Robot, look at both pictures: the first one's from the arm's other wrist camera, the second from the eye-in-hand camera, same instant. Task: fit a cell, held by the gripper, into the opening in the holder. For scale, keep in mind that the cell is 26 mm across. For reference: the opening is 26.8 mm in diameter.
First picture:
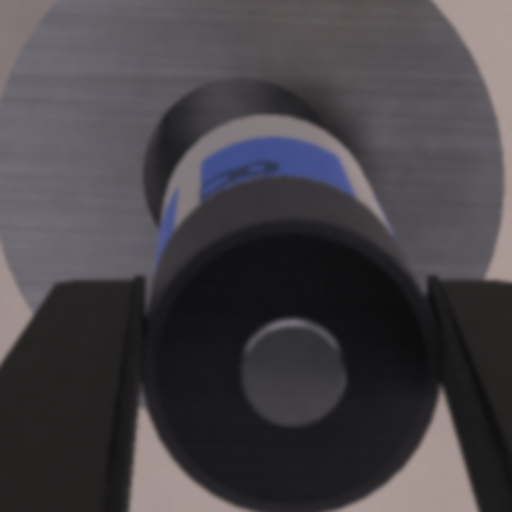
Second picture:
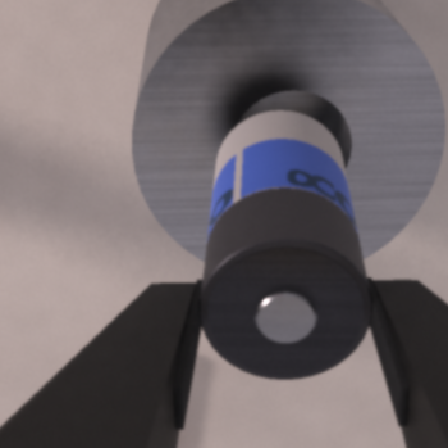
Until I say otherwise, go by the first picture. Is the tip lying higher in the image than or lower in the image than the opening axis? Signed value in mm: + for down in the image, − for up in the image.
1.9

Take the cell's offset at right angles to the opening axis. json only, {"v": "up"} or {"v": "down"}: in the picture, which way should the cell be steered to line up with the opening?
{"v": "up"}

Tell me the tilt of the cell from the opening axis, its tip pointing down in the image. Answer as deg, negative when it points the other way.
0
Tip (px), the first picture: (267, 219)
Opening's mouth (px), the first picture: (241, 177)
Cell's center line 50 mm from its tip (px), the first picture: (291, 369)
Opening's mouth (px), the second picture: (291, 149)
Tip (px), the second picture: (279, 170)
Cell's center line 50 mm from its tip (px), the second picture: (285, 314)
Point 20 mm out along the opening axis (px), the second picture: (302, 190)
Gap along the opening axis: 14.4 mm
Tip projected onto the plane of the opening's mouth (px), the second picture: (273, 142)
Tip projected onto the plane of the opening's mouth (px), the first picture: (271, 191)
